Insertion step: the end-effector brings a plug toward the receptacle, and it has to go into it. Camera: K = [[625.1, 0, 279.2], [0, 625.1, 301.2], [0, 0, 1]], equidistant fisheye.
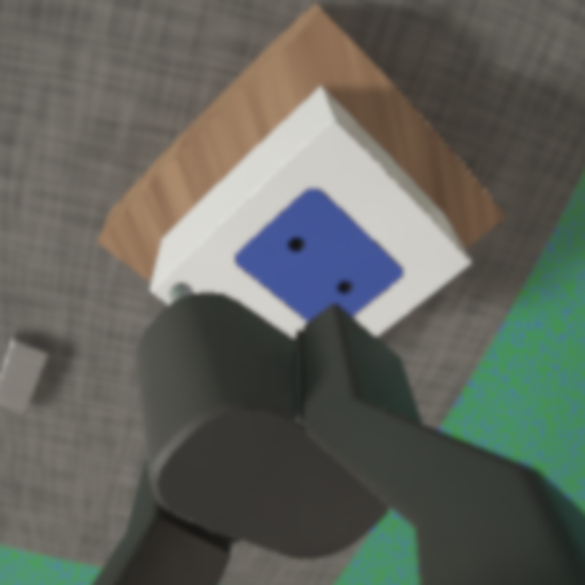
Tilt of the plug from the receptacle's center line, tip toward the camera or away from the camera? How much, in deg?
4° away

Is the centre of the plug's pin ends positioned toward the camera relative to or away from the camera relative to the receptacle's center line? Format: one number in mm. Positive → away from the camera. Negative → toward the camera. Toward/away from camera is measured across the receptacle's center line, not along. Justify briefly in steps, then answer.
Tip at (221, 319), receptacle at (321, 266)
Gap along the axis ≈ 51.3 mm
Pushed straight in, it lands at (230, 197)
Its miss has a component of 76.3 px toward the camera
Scale that way ≈ 3.45 px/mm
Offset = 76.3 / 3.45 = 22.1 mm
Final answer: -22.1

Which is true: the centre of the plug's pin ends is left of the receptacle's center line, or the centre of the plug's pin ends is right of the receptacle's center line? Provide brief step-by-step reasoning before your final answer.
Tip at (221, 319), receptacle at (321, 266)
Gap along the axis ≈ 51.3 mm
Pushed straight in, it lands at (230, 197)
Its miss has a component of 85.7 px left
Scale that way ≈ 3.92 px/mm
Offset = 85.7 / 3.92 = 21.9 mm
Final answer: Left

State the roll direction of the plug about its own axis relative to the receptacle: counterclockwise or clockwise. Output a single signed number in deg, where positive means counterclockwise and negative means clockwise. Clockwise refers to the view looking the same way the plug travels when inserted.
1

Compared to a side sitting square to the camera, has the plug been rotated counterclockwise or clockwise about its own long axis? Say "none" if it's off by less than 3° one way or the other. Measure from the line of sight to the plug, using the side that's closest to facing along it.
Counterclockwise

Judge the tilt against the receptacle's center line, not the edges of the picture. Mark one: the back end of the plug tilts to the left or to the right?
right
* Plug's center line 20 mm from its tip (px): (245, 386)
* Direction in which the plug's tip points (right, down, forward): [-0.25, -0.48, 0.84]
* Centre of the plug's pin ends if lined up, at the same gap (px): (345, 400)
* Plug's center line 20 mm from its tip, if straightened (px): (217, 396)
